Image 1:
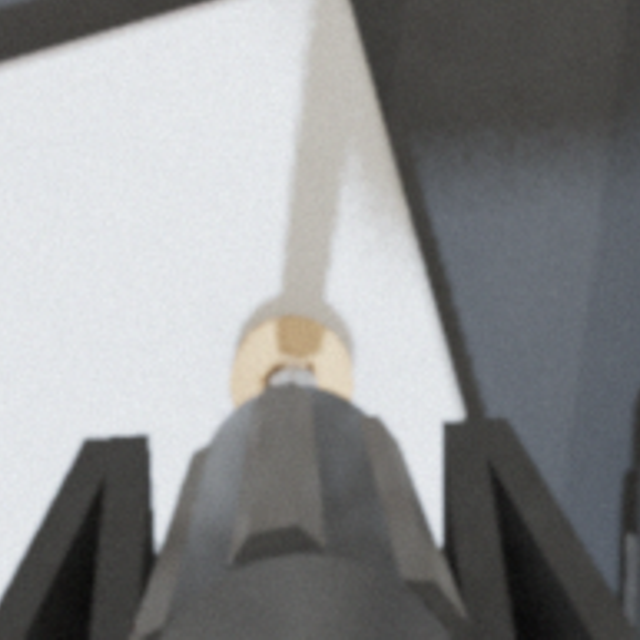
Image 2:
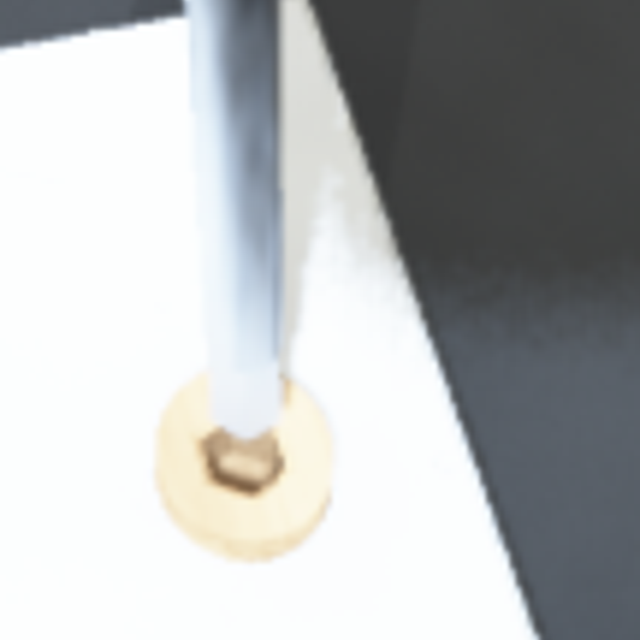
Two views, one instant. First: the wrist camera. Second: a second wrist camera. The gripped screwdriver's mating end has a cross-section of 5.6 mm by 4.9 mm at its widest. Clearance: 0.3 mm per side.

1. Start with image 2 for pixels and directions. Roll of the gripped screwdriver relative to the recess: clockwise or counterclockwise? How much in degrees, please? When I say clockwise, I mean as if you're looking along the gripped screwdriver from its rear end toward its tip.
14° clockwise

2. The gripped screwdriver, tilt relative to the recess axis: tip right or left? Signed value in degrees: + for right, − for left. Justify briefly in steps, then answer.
Tip at [245, 405]
30 mm back along its center line: [238, 175]
If it were straight, that would be at [256, 176]
The difference has a component of 18.3 px left
At about 15.87 px/mm, that's 18.3 / 15.87 = 1.2 mm
Its rear end leans asin(1.2 / 30) = 2° that way, so its tip points right
So: 2
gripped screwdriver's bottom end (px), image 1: [294, 391]
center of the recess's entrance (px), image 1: [292, 385]
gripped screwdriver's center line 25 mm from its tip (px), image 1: [295, 418]
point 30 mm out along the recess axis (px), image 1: [305, 417]
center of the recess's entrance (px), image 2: [243, 450]
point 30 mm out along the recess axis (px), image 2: [254, 233]
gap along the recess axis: 6.7 mm
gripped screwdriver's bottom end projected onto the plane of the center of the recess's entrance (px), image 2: [243, 449]
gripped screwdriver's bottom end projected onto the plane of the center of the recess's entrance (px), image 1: [292, 384]

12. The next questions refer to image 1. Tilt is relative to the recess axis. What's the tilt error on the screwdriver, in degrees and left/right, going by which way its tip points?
2° right
